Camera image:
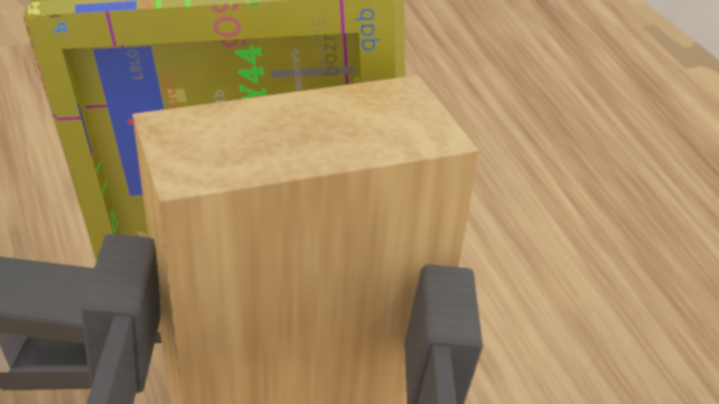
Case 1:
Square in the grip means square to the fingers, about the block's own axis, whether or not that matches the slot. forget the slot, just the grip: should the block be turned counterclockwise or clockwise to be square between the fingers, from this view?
clockwise
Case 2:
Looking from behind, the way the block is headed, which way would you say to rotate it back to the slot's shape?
Counterclockwise.
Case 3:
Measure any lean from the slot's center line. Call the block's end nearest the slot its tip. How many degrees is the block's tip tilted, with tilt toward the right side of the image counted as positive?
-20°
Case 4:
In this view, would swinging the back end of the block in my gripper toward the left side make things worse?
No
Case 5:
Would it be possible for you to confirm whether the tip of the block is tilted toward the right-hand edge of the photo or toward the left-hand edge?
It is tilted toward the left-hand edge.
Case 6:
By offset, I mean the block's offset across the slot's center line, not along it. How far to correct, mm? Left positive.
9.7 mm
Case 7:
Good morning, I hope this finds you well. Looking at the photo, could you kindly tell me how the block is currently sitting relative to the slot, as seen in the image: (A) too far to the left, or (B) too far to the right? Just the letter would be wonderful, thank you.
B
